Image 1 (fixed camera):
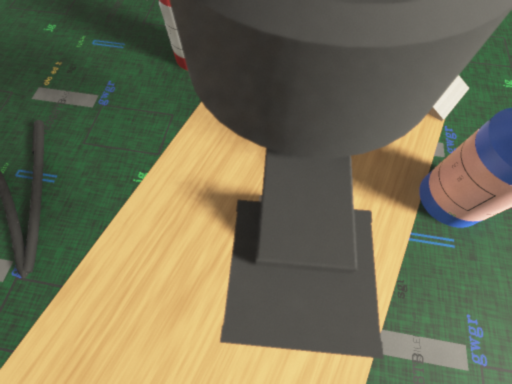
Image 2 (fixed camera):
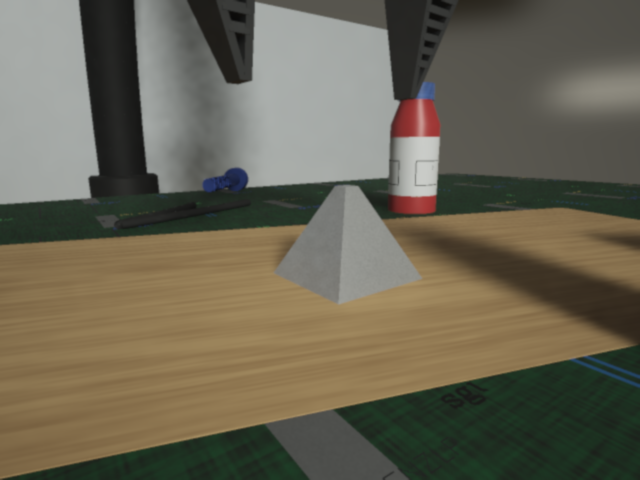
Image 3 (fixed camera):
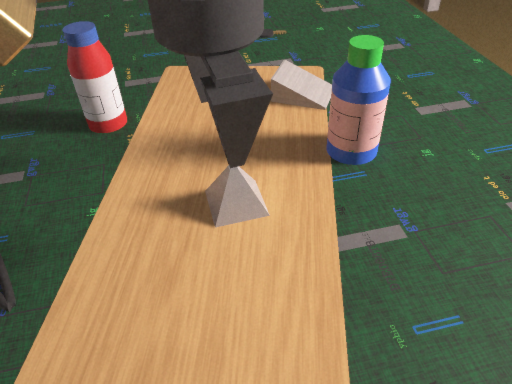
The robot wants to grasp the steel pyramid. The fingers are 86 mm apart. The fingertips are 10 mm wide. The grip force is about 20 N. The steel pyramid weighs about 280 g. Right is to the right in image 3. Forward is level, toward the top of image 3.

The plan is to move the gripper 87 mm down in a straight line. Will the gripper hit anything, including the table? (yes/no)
yes
